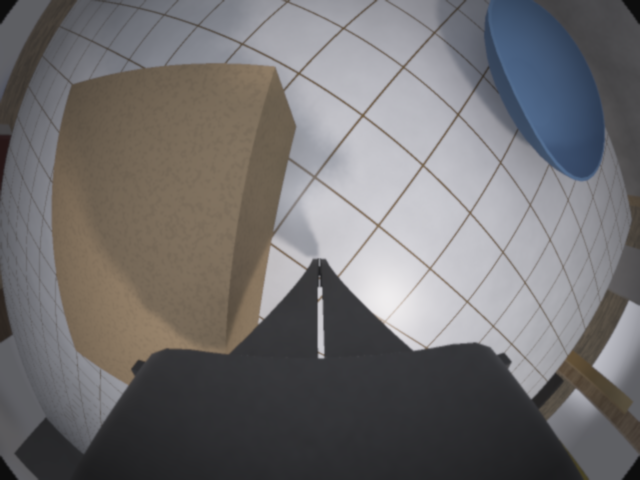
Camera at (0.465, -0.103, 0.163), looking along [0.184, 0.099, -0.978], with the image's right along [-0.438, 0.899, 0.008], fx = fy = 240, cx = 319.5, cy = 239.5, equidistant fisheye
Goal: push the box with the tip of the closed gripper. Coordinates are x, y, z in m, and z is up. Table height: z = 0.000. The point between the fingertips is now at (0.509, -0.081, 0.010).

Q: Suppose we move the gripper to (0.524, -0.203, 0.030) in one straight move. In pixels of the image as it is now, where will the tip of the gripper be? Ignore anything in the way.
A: (145, 212)

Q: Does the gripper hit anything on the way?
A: Yes

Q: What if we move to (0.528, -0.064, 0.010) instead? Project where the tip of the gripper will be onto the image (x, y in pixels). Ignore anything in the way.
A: (329, 297)

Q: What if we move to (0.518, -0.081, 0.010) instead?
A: (313, 275)

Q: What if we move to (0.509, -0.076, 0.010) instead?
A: (325, 266)

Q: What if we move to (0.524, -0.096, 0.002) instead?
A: (290, 269)
